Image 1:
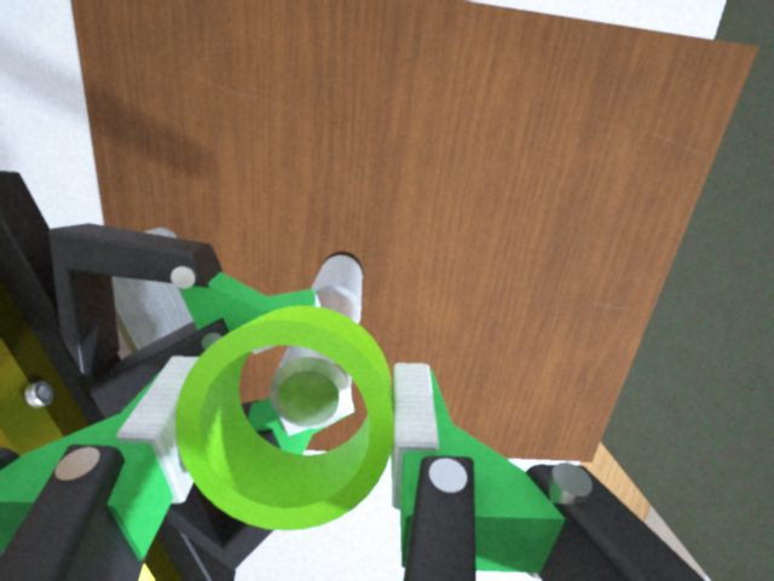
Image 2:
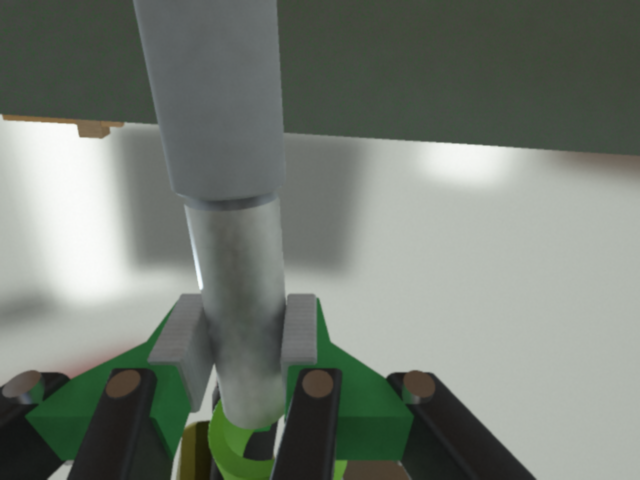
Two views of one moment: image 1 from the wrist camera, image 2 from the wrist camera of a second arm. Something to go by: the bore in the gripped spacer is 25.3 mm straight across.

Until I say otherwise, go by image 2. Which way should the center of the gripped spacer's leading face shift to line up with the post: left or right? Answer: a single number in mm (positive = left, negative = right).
3.4

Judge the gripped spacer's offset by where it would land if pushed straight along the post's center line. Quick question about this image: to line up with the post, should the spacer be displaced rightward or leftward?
It should be displaced leftward.

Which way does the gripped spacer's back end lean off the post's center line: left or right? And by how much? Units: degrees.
Right, 9.9 degrees

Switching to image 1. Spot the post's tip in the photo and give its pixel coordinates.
(308, 398)

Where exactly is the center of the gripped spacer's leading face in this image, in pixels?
(305, 390)

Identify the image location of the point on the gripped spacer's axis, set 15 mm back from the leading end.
(286, 425)

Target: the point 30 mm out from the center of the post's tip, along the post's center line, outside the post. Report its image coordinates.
(275, 524)

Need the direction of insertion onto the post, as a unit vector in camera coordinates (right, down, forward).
[-0.04, -0.27, 0.96]

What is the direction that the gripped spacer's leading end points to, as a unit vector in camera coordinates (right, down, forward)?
[0.01, -0.10, 0.99]

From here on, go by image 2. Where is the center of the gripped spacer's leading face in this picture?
(273, 408)

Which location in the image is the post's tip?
(258, 403)

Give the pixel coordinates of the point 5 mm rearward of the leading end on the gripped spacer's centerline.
(278, 421)

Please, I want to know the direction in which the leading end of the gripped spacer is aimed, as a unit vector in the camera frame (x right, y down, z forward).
[-0.19, -0.89, -0.41]

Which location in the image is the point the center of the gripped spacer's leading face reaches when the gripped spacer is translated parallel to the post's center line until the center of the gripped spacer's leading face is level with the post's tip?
(272, 399)

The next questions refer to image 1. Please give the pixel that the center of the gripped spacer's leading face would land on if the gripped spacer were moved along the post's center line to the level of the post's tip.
(307, 383)

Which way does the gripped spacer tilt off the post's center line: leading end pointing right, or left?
Right
